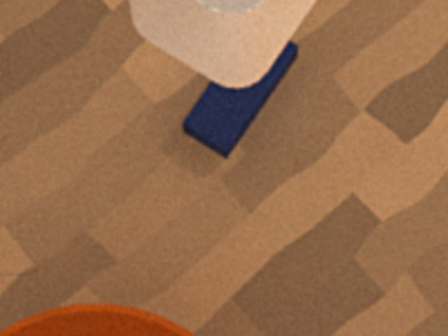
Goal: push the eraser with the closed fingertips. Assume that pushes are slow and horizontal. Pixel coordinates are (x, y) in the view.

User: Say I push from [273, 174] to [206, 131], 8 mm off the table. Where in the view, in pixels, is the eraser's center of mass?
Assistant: [240, 89]

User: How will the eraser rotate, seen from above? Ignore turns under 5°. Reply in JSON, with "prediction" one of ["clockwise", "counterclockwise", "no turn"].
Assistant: {"prediction": "clockwise"}
